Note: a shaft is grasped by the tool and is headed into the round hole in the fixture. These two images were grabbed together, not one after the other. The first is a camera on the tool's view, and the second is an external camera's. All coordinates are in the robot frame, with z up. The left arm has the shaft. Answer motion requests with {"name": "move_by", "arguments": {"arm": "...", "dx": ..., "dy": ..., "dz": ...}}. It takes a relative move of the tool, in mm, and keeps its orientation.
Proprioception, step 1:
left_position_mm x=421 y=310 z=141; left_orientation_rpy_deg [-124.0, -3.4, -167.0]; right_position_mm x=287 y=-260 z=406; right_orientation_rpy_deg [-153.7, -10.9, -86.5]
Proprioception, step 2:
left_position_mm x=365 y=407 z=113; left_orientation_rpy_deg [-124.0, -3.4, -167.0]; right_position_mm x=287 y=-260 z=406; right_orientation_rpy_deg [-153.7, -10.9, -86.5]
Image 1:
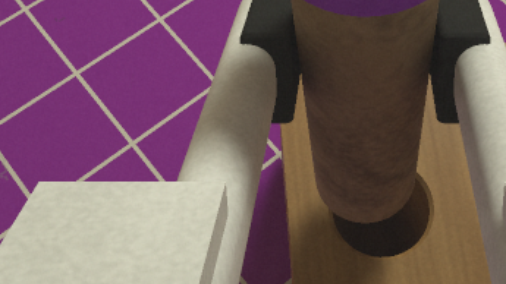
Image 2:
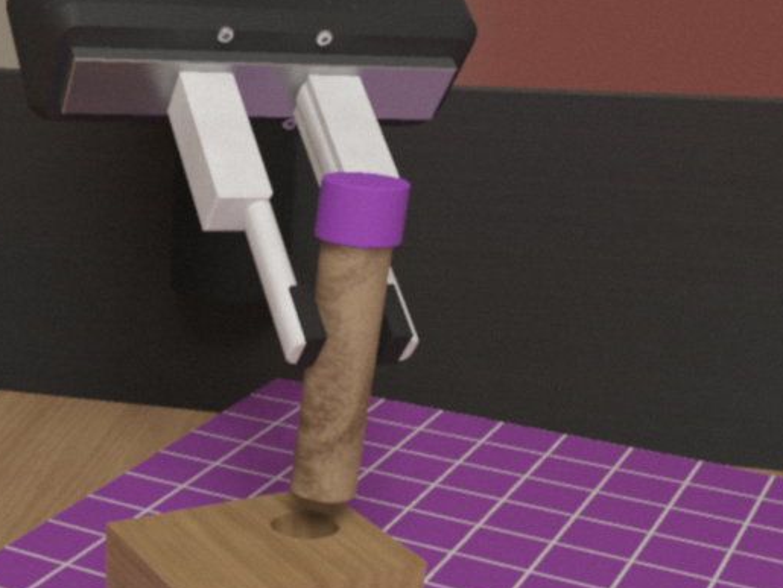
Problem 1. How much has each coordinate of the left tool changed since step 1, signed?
x=-56 y=97 z=-28
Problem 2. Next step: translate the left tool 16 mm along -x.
{"name": "move_by", "arguments": {"arm": "left", "dx": -16, "dy": 0, "dz": 0}}
